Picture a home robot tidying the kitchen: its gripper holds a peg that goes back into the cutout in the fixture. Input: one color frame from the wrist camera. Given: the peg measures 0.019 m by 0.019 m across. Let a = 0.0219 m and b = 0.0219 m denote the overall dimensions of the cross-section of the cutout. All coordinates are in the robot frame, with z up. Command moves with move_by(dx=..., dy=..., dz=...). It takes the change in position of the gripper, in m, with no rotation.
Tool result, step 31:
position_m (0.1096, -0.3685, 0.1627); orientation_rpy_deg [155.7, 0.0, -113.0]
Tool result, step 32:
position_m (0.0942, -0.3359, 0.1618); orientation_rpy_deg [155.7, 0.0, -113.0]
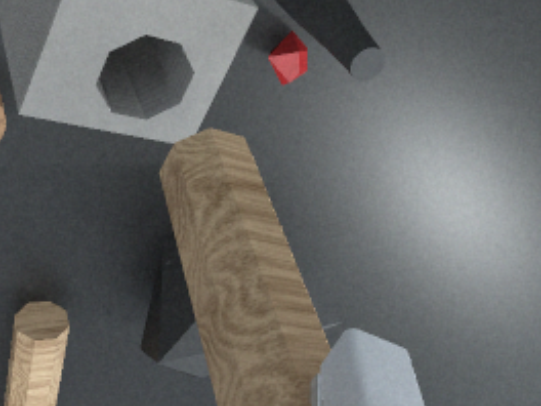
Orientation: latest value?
[155.7, 0.0, -113.0]
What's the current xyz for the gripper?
(0.0942, -0.3359, 0.1618)
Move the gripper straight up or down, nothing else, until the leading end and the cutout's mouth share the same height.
move_by(dx=0.0000, dy=0.0000, dz=-0.0324)
